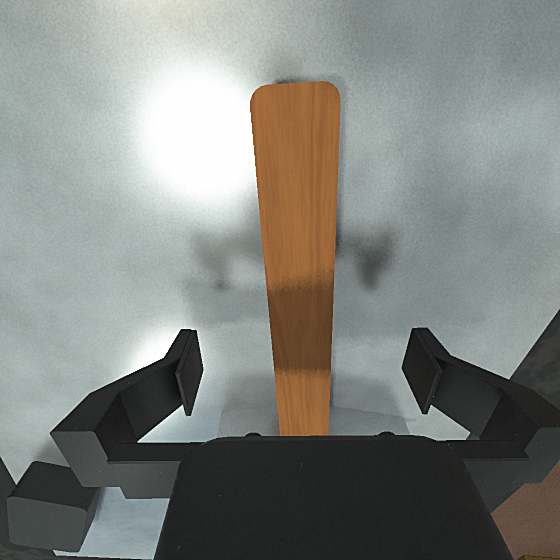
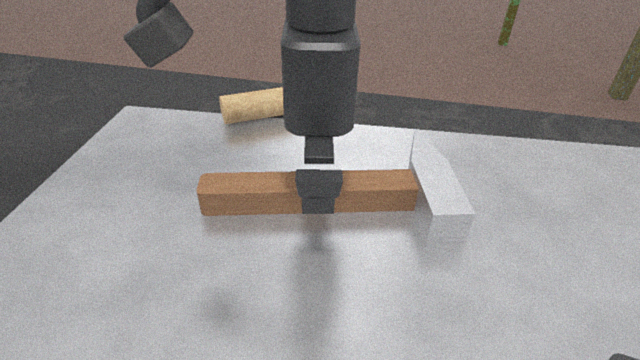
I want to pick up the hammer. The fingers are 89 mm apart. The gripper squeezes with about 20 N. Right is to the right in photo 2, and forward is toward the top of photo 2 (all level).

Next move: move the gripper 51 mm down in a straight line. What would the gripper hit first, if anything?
The table
